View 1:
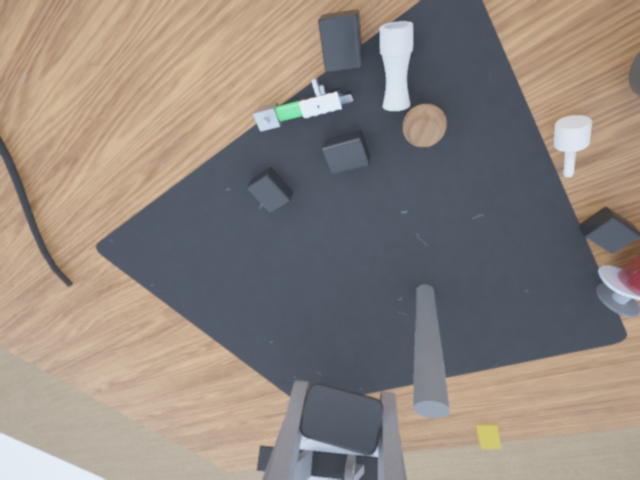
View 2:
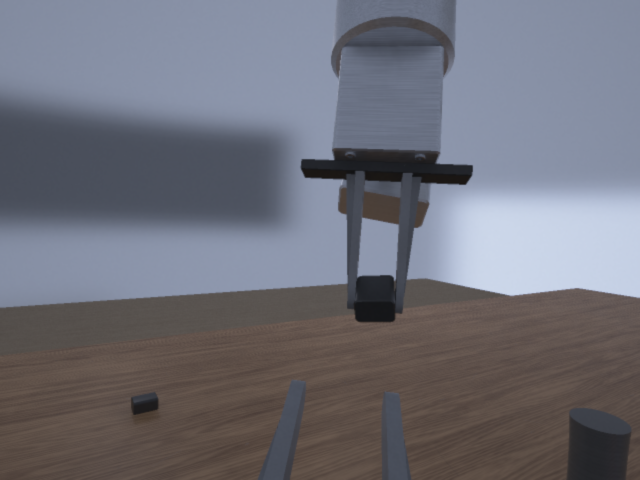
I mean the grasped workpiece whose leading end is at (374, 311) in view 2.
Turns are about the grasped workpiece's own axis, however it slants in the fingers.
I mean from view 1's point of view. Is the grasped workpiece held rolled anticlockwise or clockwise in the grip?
Clockwise
